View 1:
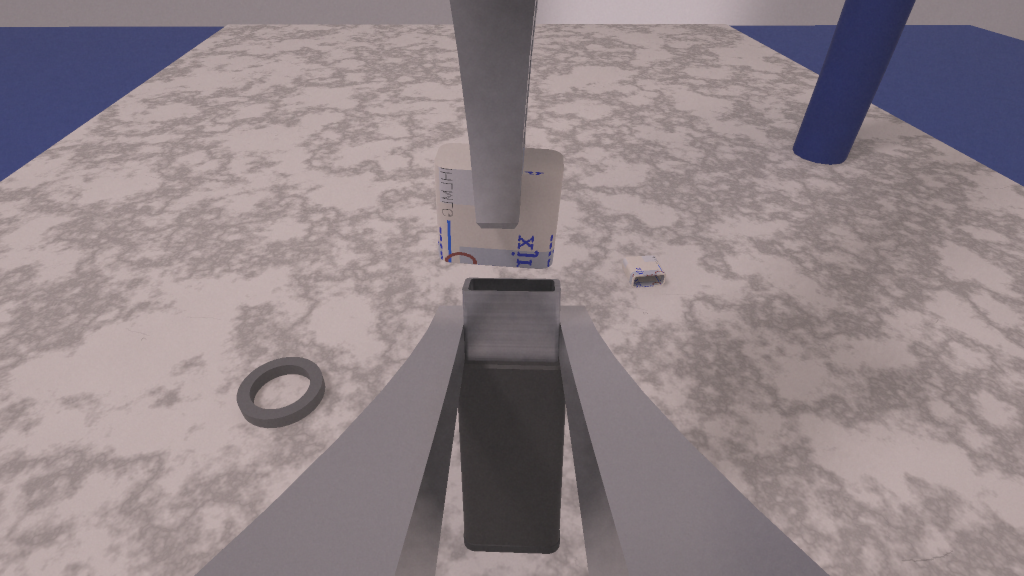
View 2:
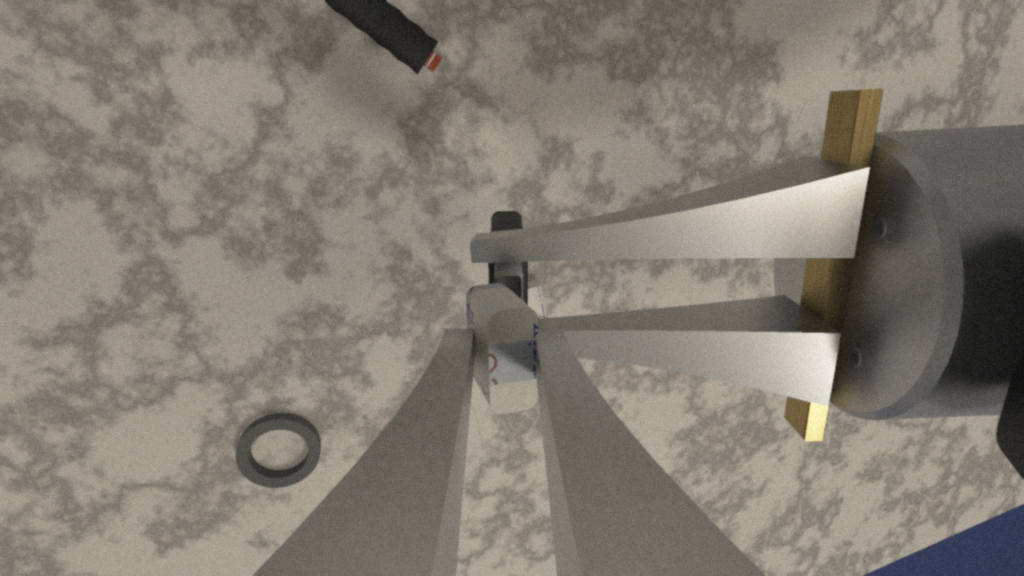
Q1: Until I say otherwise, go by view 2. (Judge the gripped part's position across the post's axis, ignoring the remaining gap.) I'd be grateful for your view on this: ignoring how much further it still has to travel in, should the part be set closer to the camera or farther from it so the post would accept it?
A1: closer
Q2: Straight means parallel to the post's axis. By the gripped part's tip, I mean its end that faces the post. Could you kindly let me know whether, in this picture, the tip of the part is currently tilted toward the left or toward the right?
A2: The tip is tilted toward the left.
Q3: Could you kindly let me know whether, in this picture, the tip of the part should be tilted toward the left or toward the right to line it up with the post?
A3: The tip should be tilted toward the right.
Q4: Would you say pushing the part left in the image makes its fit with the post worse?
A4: Yes
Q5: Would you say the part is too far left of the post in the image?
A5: Yes
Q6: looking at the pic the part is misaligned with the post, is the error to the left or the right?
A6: to the left
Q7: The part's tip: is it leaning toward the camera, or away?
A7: away
